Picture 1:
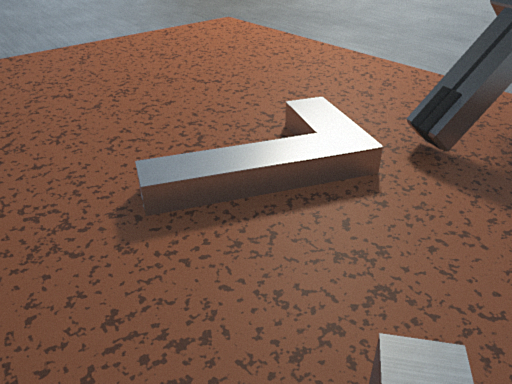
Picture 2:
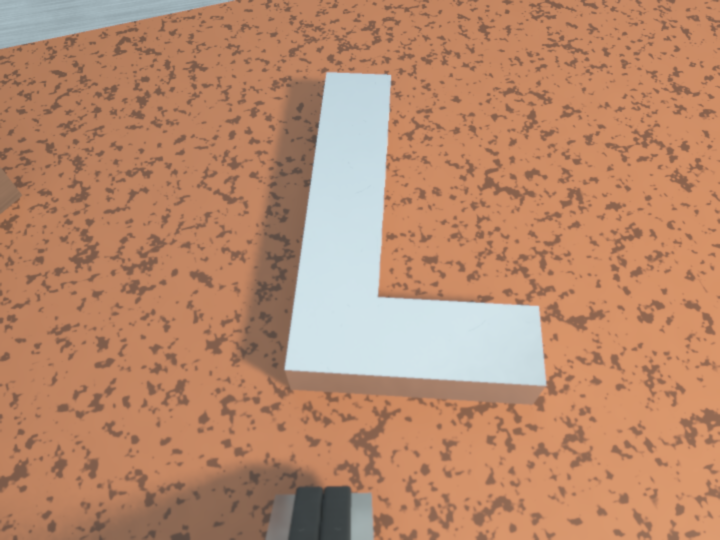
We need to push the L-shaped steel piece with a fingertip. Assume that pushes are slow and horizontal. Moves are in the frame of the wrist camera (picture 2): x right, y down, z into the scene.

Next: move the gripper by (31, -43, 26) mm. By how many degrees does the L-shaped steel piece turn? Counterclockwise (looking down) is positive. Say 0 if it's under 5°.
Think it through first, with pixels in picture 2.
The push goes from (324, 520) to (434, 340).
In picture 2, it goes mostly up.
The center of mass is at (374, 249).
The push's line passes right of the center of mass.
Pushing up, right of the center of mass, turns it counterclockwise.
Answer: 12

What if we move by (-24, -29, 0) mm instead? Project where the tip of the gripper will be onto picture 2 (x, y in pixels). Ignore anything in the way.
(230, 409)

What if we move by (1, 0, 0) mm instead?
(330, 520)
